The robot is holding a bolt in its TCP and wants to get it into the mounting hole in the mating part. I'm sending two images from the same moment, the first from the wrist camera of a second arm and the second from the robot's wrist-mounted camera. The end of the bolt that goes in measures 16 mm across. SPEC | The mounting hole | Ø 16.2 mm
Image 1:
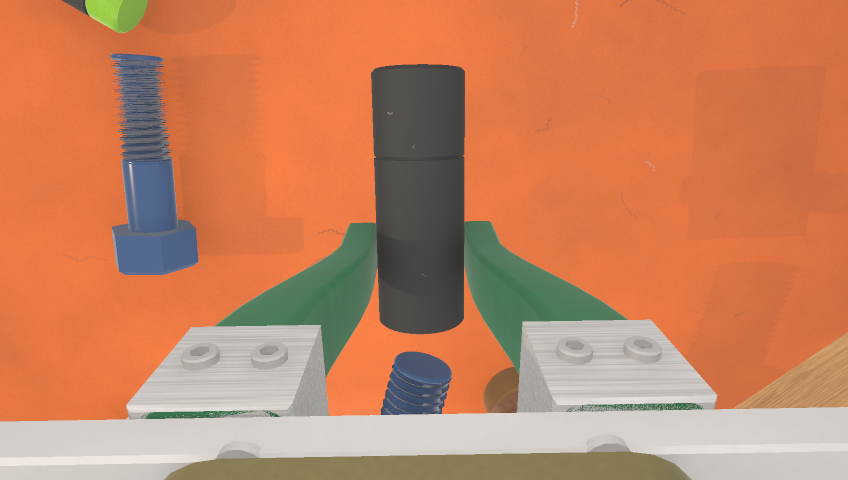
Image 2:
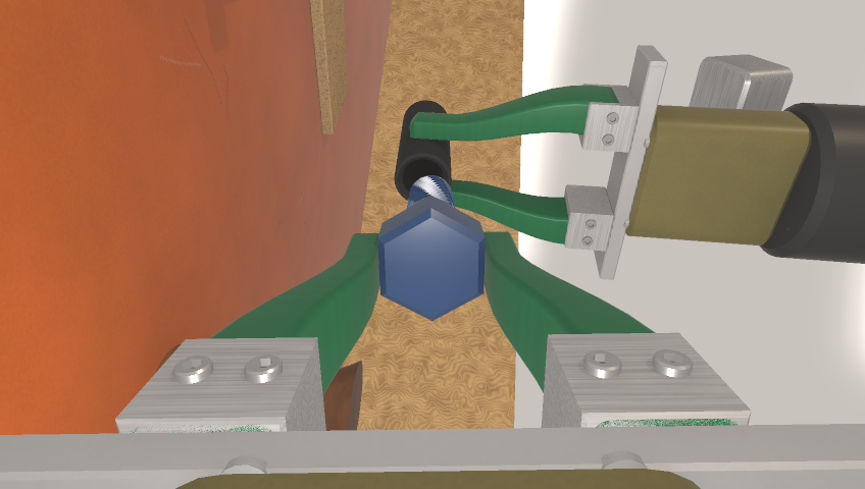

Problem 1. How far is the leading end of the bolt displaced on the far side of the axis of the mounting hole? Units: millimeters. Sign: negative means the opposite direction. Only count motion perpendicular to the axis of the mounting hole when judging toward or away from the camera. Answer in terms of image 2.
0
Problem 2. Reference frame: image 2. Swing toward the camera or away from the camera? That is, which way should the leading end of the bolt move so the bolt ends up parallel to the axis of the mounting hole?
Toward
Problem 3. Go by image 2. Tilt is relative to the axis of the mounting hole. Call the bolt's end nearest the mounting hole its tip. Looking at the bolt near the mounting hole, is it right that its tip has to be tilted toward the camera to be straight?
Yes
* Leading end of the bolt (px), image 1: [423, 364]
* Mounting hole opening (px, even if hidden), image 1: [421, 318]
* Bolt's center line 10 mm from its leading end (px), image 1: [414, 398]
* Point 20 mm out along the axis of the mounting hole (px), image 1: [422, 387]
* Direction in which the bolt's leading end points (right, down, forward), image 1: [0.24, -0.95, -0.20]
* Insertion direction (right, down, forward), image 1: [-0.01, -0.98, -0.22]
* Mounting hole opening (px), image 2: [422, 180]
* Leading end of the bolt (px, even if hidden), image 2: [430, 195]
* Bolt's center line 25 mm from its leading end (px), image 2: [431, 214]
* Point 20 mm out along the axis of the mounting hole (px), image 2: [421, 206]
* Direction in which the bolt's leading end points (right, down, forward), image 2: [-0.01, -0.33, 0.94]
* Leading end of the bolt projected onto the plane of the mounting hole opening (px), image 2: [431, 181]
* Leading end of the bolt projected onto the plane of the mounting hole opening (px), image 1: [423, 322]
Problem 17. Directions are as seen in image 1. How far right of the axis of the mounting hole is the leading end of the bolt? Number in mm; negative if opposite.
0
